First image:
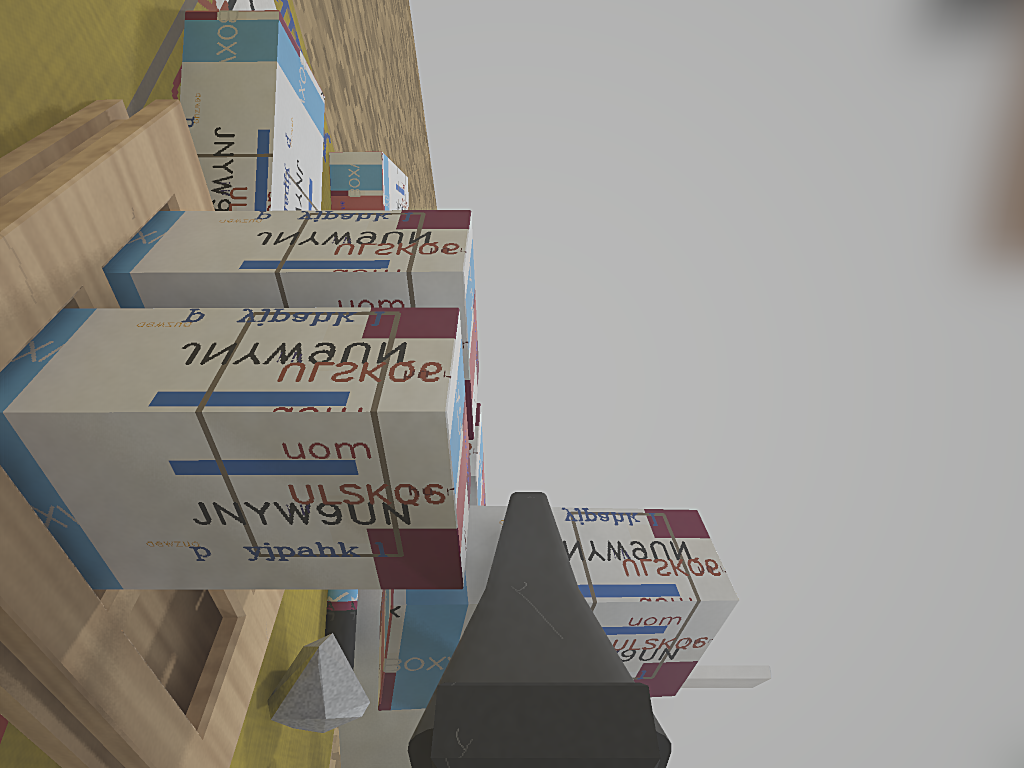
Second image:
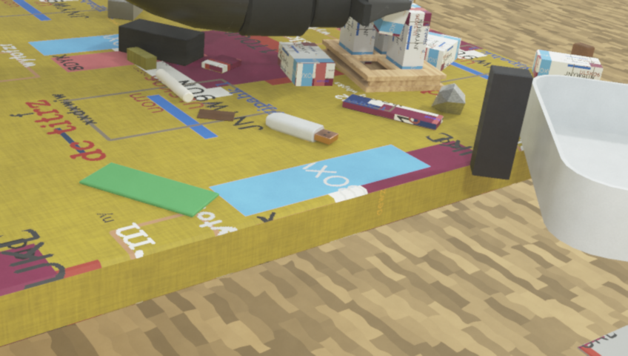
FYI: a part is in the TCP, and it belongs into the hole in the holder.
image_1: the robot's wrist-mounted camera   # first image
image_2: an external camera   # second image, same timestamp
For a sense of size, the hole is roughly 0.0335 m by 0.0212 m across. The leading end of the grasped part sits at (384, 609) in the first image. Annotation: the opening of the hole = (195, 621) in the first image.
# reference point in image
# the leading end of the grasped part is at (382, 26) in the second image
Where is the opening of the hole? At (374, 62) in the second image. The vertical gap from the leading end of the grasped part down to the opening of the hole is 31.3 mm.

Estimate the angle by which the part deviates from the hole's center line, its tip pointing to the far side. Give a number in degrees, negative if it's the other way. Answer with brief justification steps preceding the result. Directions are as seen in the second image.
If it were straight, the part would be seen about 76° from end-on
It's seen about 70° from end-on
Its back end leans 76 - 70 = 6° to the near side, so its tip points to the far side
Final answer: 6
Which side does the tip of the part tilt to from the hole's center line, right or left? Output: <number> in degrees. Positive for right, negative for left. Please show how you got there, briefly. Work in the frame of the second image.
Tip at (382, 26)
10 mm back along its center line: (386, 15)
If it were straight, that would be at (383, 14)
The difference has a component of 2.6 px right
At about 1.23 px/mm, that's 2.6 / 1.23 = 2.1 mm
Its back end leans asin(2.1 / 10) = 12° that way, so its tip points left
Final answer: -12
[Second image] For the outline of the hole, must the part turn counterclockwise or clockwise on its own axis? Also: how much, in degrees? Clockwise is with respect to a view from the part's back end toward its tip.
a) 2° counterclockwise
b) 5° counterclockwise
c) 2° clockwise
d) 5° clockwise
a
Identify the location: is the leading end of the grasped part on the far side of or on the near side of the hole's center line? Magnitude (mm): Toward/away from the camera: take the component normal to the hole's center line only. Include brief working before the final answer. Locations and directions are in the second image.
The second image: tip at (382, 26), hole at (374, 62)
The first image: tip at (384, 609), hole at (195, 621)
Let g be the gap along the axis, d the offset away from the second image's camera, and s the offset to the right in the second image
s ≈ 2.1 mm
In the second image it looks 30.3 mm out along the axis: 0.96 g + 0.29 d = 30.3
In the first image it looks -2.0 mm across the axis (down is positive): -0.84 d - 0.54 s = -2.0
Solving: g = 31.3 mm, d = 1.0 mm
Final answer: 1.0 mm to the far side
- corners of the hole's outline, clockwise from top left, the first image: (187, 507), (243, 617), (203, 731), (128, 627)
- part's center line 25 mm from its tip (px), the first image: (527, 606)
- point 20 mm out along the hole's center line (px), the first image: (314, 621)
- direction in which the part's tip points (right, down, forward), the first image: [-0.97, -0.06, -0.22]
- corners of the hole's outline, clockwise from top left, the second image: (355, 56), (377, 56), (394, 69), (371, 69)
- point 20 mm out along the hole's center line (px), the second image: (377, 39)
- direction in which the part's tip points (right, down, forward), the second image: [-0.29, 0.79, 0.53]
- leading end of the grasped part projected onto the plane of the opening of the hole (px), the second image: (376, 62)
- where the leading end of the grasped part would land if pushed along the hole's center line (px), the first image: (200, 609)
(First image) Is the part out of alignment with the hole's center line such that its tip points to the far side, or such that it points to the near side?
near side
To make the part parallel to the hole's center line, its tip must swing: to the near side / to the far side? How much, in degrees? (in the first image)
14° to the far side
